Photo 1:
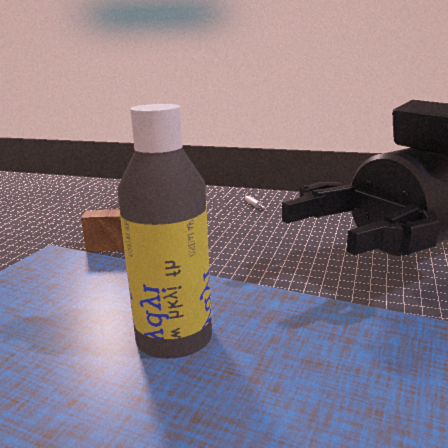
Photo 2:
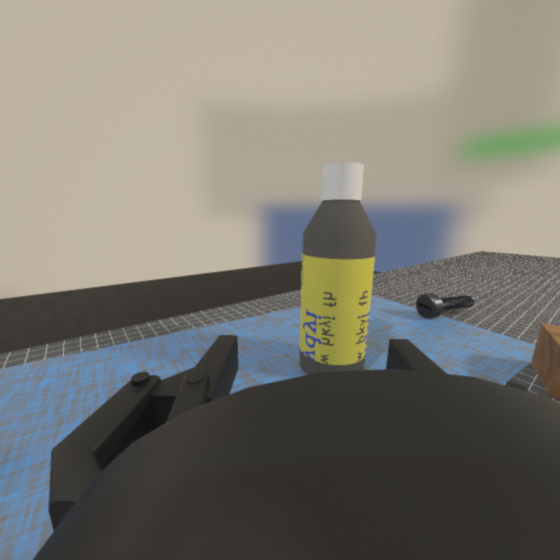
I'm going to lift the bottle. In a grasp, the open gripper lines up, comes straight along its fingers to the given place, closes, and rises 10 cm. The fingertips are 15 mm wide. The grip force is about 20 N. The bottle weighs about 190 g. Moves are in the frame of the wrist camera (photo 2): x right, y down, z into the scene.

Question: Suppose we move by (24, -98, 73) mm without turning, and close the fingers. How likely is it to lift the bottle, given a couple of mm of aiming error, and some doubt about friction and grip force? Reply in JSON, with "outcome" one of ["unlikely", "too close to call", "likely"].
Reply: {"outcome": "too close to call"}

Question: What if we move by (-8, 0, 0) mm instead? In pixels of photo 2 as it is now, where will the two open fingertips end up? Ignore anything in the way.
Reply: (218, 352) and (367, 356)

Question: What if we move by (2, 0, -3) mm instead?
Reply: (241, 354) and (395, 358)

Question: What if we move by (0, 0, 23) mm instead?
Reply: (245, 339) and (367, 342)

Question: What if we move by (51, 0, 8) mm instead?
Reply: (357, 347) and (498, 350)
